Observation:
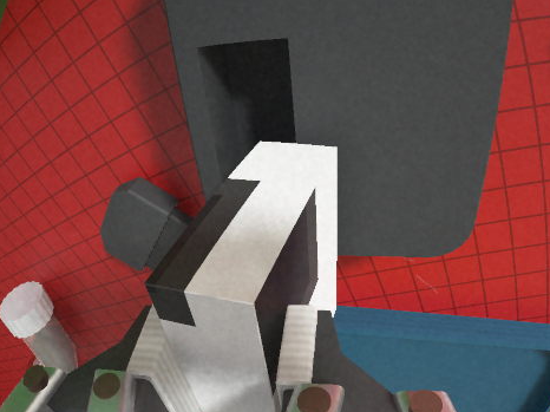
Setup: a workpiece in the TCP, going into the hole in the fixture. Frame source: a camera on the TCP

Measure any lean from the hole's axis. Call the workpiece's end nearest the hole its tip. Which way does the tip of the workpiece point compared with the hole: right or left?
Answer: Right
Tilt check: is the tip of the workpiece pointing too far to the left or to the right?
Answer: right
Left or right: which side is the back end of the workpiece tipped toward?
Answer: Left
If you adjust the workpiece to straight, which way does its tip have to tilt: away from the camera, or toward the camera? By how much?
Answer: Away from the camera, 3.2 degrees
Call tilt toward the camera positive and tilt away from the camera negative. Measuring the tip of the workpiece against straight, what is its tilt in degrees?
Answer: +3.2°
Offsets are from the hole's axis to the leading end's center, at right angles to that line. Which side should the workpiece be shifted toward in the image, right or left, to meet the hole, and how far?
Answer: Left, 16.3 mm
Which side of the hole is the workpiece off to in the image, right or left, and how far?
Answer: Right, 16.3 mm
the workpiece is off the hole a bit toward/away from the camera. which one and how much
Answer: away, 18.0 mm
